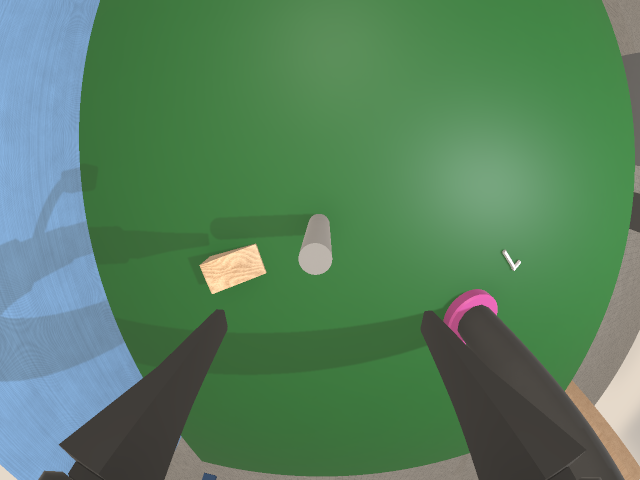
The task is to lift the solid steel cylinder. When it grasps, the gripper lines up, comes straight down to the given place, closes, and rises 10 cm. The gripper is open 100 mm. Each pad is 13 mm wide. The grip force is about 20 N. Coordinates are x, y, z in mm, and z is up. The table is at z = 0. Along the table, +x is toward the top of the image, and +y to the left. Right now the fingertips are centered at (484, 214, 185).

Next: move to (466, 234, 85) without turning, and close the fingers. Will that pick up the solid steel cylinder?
No
